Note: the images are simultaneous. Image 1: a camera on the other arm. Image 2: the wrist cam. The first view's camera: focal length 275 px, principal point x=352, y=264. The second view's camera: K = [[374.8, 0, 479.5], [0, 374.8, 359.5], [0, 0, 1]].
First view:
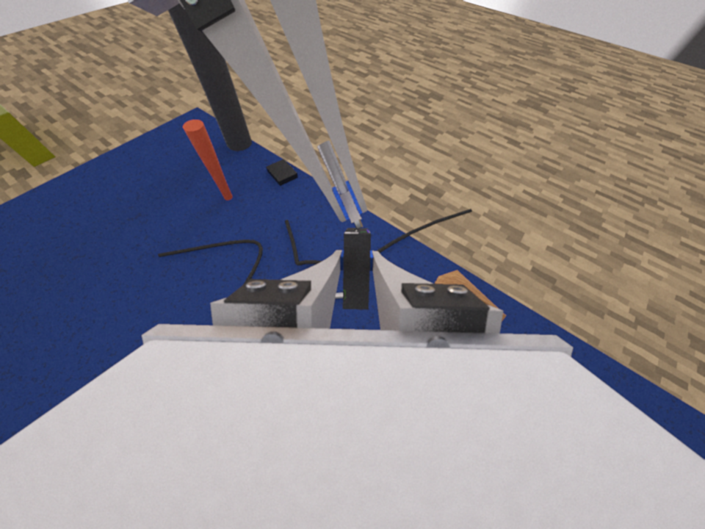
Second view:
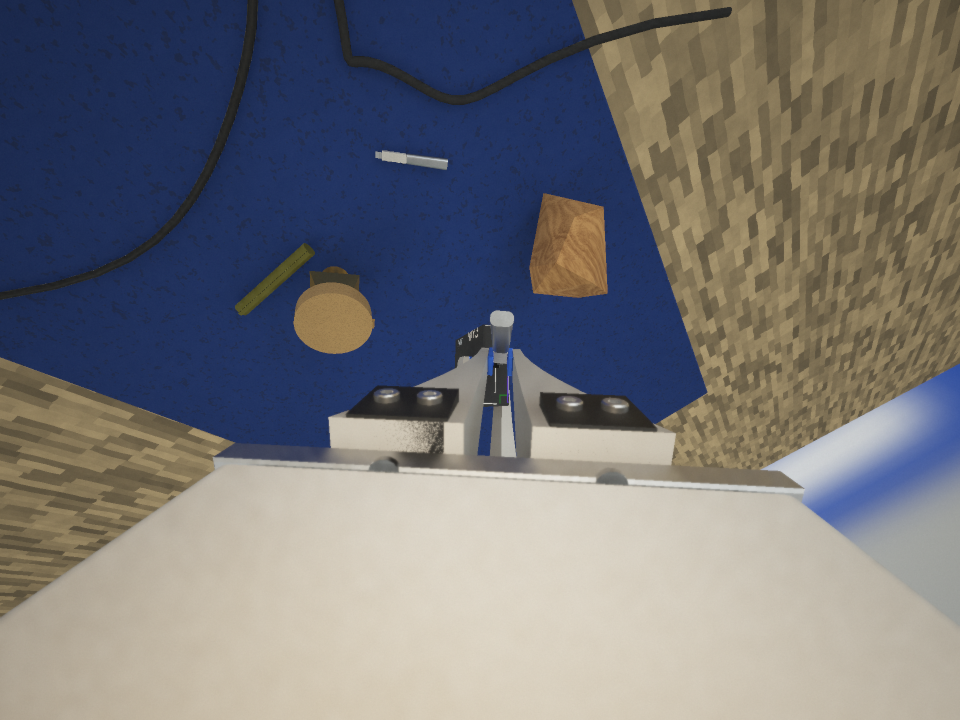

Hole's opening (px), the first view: x=356, y=229
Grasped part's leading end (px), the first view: x=359, y=228
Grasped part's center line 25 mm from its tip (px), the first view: x=343, y=191
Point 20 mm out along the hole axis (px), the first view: x=357, y=197
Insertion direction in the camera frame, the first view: [-0.02, 0.98, 0.19]
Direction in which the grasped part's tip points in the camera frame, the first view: [0.40, 0.92, 0.04]
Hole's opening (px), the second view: x=496, y=364
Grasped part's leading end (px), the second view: x=500, y=362
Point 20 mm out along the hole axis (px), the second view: x=514, y=359
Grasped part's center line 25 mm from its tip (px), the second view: x=500, y=346
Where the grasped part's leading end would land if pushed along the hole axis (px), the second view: x=499, y=362
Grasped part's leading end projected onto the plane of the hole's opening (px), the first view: x=359, y=229
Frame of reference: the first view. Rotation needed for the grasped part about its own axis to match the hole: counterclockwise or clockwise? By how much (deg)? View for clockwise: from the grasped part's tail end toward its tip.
Unclear from this view: somewhere between 11 deg clockwise and 19 deg counterclockwise. A closer look or another angle would help.
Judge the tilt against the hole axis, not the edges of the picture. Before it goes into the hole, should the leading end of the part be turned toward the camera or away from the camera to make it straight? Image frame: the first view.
away
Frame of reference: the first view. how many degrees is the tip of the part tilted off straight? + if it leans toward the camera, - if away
+8°
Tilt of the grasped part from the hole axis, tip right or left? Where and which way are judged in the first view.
Right
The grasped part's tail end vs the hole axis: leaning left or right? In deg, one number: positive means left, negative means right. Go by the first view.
+25
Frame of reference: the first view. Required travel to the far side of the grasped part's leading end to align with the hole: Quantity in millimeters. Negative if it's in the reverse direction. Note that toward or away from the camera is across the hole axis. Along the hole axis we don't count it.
-1.4
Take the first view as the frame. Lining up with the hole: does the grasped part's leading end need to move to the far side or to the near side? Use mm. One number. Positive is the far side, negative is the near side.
-1.4
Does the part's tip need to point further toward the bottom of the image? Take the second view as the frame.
No
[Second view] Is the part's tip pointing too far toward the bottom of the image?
Yes
